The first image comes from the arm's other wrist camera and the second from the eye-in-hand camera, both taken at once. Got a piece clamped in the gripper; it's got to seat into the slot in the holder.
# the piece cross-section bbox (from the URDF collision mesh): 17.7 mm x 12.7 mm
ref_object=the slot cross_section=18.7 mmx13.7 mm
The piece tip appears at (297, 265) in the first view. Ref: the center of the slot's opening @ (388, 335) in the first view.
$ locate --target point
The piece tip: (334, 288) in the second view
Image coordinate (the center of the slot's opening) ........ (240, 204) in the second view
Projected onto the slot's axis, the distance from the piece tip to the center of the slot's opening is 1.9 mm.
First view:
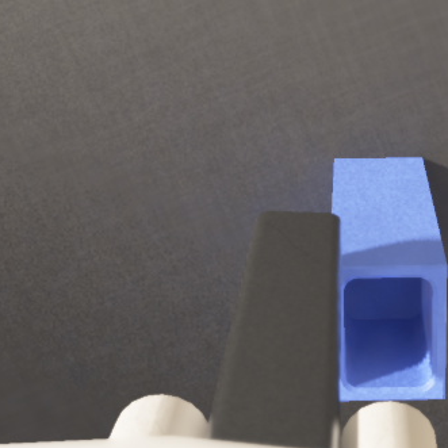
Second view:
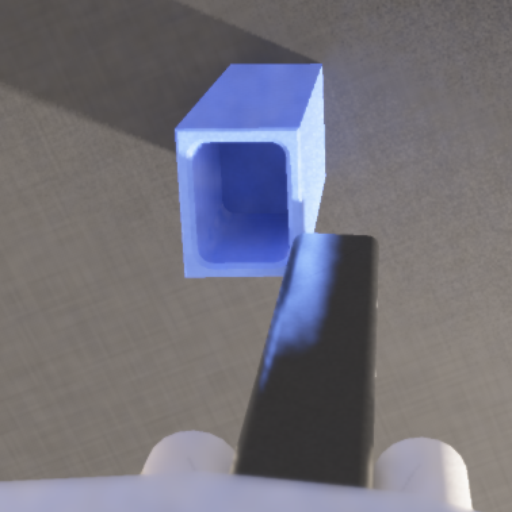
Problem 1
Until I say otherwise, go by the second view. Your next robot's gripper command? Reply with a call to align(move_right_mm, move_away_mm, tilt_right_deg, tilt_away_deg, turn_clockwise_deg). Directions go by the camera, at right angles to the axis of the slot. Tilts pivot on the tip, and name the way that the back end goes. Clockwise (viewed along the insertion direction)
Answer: align(-16.6, -8.3, 0, 0, -3)
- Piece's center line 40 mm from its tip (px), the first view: (282, 404)
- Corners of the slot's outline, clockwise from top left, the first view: (343, 280), (433, 278), (432, 388), (344, 390)
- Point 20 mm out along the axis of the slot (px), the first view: (393, 401)
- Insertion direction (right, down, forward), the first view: [-0.03, -0.28, 0.96]
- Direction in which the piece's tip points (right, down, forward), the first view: [-0.03, -0.28, 0.96]
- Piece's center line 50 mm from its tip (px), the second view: (310, 466)
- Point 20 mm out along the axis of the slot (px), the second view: (220, 250)
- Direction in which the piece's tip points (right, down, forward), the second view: [-0.02, -0.27, 0.96]
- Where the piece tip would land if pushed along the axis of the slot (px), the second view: (335, 284)
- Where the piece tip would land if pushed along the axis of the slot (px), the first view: (298, 260)
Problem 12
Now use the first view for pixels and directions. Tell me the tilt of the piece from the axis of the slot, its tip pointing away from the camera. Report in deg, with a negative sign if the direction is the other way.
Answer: 0
